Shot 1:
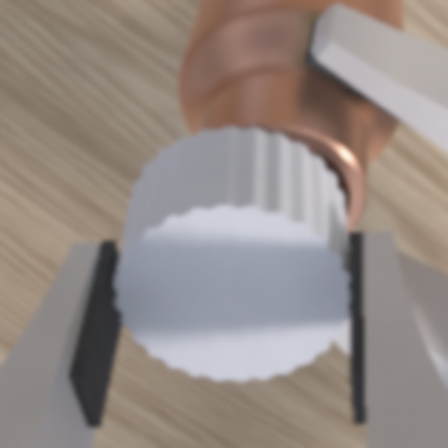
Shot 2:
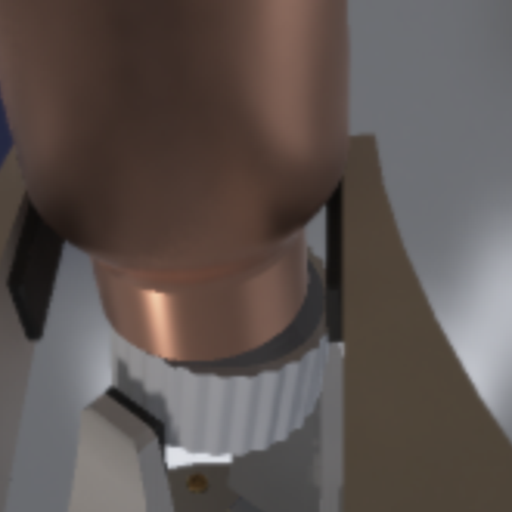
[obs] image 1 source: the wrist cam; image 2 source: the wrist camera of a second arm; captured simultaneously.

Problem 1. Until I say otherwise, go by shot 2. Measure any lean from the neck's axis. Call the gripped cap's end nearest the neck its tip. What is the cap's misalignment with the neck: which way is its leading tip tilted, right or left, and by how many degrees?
Right, 9 degrees
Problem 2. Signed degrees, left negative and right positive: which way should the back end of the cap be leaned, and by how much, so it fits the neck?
+9°
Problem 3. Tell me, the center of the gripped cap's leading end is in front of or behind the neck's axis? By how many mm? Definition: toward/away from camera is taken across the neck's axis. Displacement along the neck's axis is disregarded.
behind, 4.9 mm
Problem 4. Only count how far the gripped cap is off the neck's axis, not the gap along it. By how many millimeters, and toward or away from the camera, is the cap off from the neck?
4.9 mm away from the camera.
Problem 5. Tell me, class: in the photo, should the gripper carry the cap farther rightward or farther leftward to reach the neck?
It should carry it farther leftward.
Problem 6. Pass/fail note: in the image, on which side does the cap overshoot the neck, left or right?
Right
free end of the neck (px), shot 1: (276, 195)
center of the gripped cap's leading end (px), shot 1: (237, 217)
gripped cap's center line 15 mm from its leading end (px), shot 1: (233, 283)
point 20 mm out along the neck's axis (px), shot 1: (264, 292)
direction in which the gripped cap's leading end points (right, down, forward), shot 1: [-0.05, -0.65, 0.75]
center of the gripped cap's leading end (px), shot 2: (224, 290)
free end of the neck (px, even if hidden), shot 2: (203, 284)
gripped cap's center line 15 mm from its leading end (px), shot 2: (217, 357)
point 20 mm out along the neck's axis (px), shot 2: (217, 376)
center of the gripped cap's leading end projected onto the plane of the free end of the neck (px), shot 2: (220, 257)
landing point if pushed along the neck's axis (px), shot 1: (242, 187)
